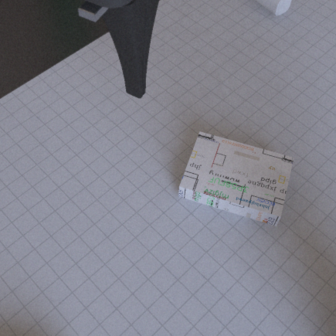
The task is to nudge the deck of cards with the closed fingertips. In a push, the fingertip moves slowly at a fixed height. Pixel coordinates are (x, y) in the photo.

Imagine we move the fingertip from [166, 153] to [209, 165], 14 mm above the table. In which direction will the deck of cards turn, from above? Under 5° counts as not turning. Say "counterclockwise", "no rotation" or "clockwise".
no rotation
